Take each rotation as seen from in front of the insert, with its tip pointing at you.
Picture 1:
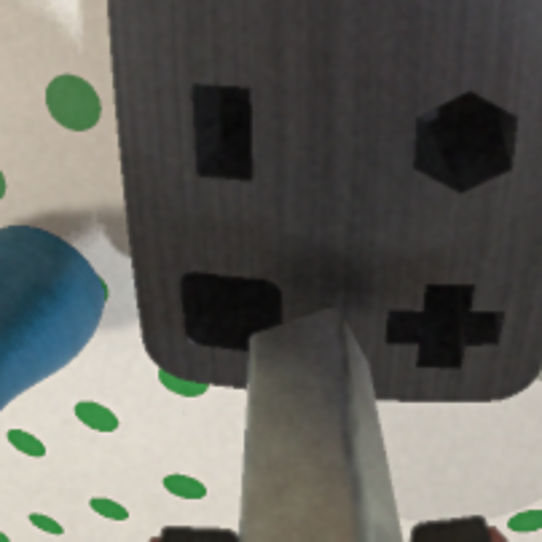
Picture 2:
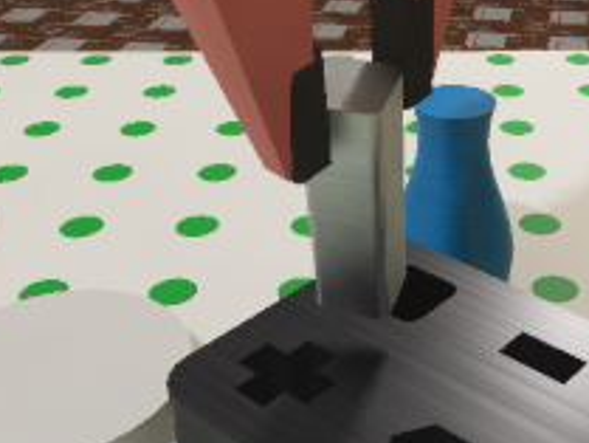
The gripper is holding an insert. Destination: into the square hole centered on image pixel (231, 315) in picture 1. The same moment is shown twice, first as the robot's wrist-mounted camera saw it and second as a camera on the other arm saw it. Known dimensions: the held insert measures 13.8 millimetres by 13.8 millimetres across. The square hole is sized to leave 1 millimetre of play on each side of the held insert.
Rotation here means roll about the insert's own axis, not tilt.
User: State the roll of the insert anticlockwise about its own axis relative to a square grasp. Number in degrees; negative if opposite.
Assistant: -24
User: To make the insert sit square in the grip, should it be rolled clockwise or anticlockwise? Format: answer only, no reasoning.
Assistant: anticlockwise
